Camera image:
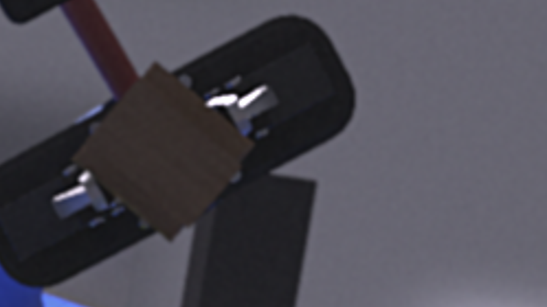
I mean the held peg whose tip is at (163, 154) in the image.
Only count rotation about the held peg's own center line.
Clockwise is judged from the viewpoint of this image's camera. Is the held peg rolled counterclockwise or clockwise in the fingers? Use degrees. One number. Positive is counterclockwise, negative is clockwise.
21.6
